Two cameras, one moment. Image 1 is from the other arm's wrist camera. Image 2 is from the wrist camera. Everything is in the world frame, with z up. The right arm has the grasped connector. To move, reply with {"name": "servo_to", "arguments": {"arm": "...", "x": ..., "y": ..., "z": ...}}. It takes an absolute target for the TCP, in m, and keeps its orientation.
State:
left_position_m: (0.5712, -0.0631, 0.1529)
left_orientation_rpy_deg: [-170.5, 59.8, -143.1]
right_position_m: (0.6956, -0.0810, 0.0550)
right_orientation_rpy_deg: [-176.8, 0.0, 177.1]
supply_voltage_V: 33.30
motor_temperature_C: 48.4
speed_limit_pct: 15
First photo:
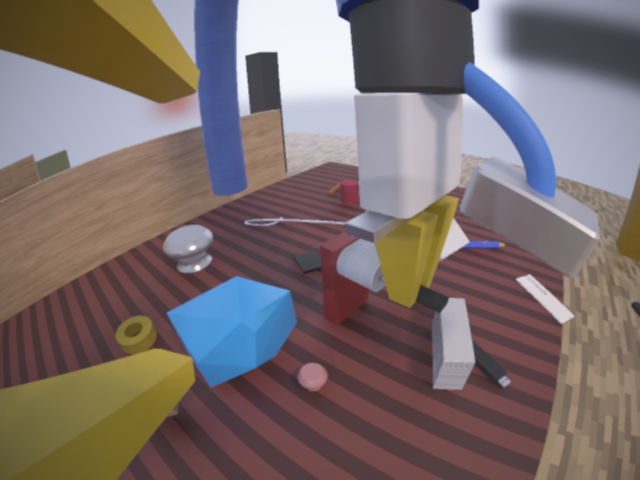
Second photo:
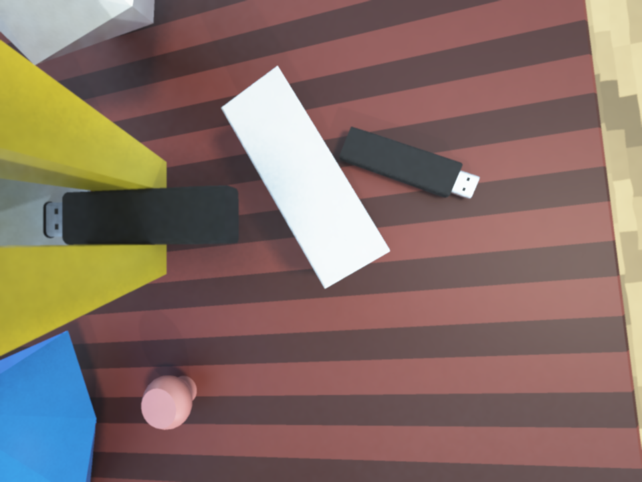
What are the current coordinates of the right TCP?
(0.6956, -0.0810, 0.0550)

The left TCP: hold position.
{"name": "servo_to", "arguments": {"arm": "left", "x": 0.5712, "y": -0.0631, "z": 0.1529}}
